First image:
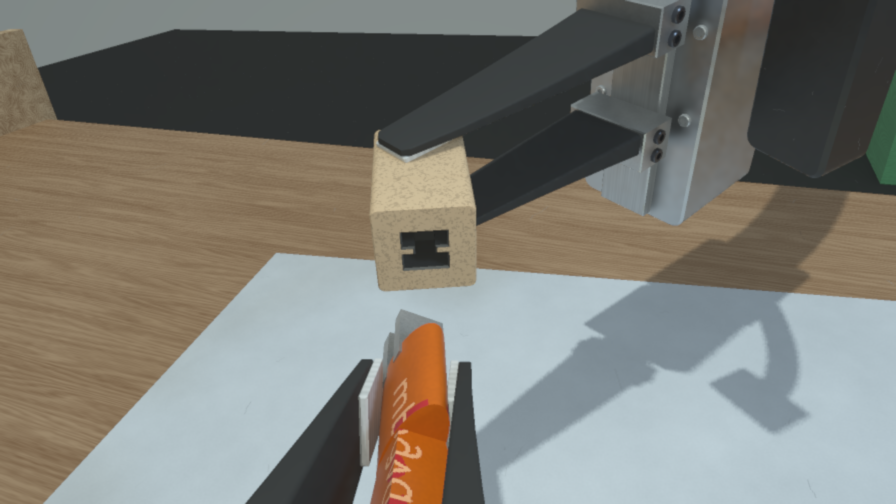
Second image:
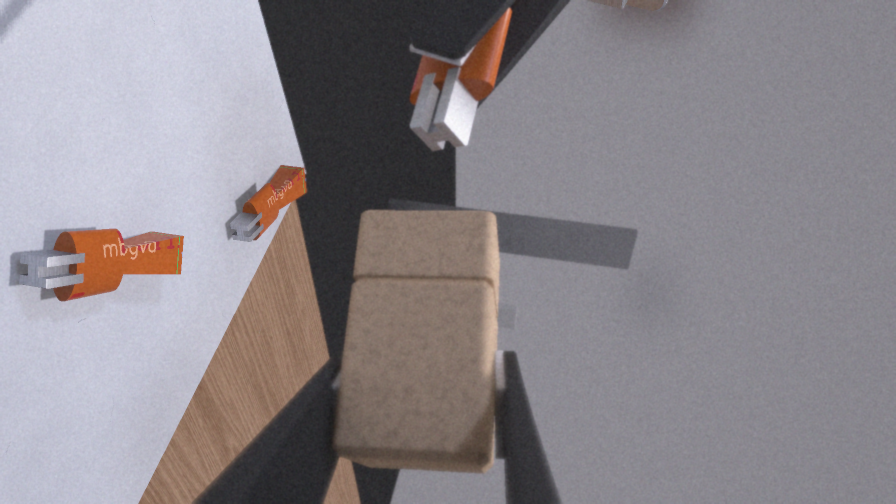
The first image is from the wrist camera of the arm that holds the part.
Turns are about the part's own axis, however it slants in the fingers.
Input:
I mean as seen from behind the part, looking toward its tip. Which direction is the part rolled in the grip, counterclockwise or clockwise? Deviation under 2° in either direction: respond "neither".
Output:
clockwise
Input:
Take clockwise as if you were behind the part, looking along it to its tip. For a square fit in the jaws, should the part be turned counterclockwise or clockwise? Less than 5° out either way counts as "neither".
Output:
counterclockwise
